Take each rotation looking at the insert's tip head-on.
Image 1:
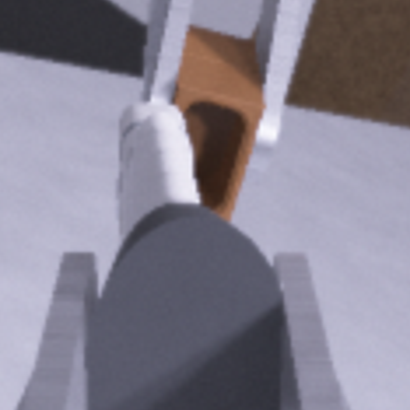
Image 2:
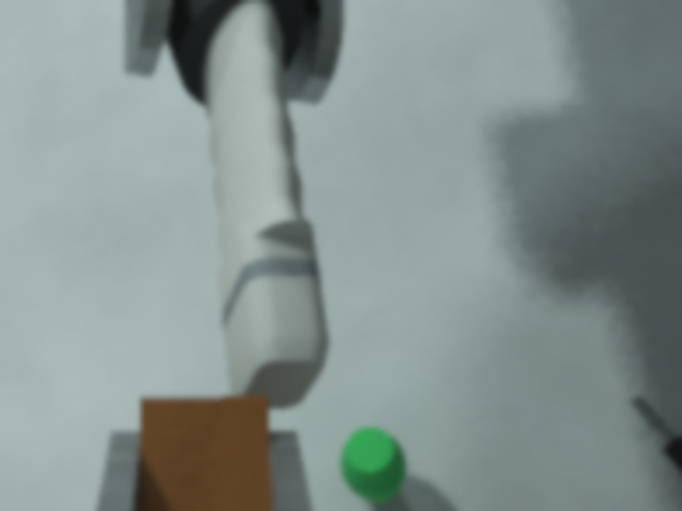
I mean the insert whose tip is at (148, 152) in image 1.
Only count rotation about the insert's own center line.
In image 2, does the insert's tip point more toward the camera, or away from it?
toward
